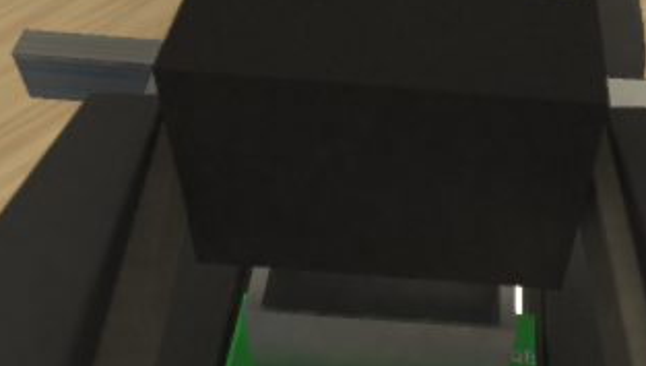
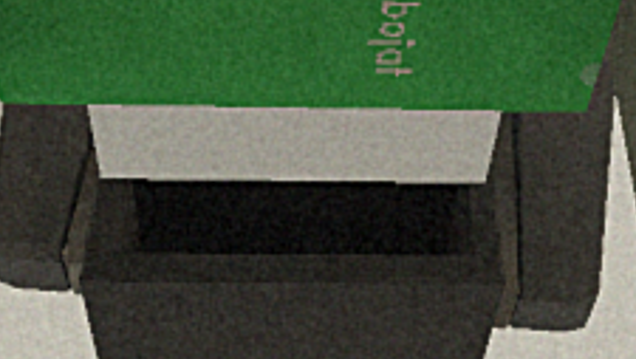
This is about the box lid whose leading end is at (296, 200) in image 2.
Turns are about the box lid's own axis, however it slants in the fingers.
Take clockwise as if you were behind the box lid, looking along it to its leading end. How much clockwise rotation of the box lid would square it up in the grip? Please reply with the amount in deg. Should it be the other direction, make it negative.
-5
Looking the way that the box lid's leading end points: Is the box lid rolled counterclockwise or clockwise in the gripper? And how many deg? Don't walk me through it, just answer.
clockwise, 5°
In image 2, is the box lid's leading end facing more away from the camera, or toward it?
toward
